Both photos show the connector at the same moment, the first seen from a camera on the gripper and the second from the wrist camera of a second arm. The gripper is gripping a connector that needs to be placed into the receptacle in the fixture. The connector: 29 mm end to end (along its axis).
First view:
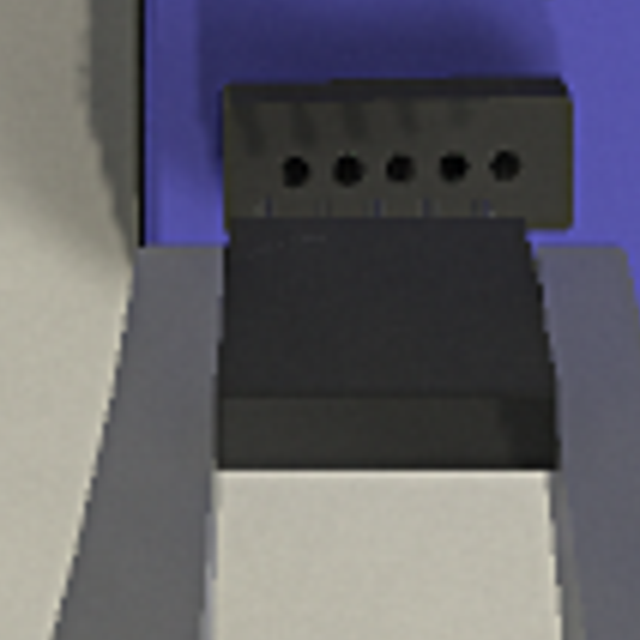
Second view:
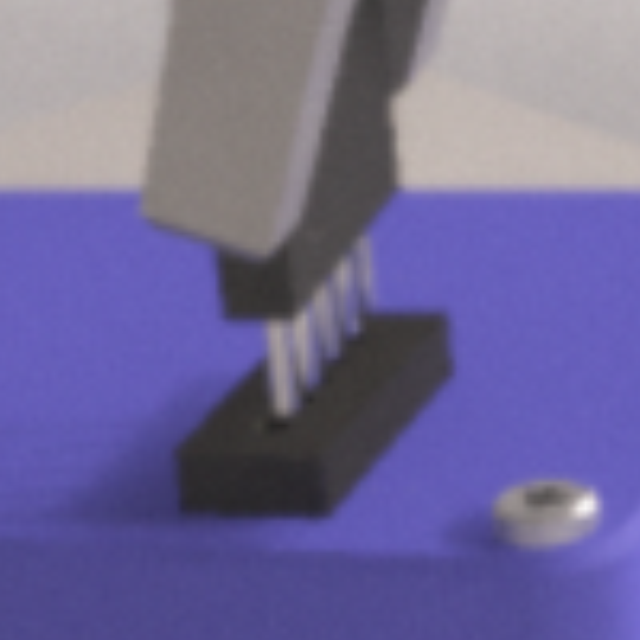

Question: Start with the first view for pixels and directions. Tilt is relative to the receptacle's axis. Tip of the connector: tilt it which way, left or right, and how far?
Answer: 4° to the left
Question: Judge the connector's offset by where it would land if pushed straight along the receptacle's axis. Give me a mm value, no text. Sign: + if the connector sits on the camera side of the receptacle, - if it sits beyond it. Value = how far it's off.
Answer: -1
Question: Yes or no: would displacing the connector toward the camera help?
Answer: Yes
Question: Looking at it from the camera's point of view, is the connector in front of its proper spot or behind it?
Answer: behind
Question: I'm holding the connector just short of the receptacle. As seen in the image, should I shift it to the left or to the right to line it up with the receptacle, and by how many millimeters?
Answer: To the right, 2 mm
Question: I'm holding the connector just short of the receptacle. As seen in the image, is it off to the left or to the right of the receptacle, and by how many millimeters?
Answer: To the left, 2 mm
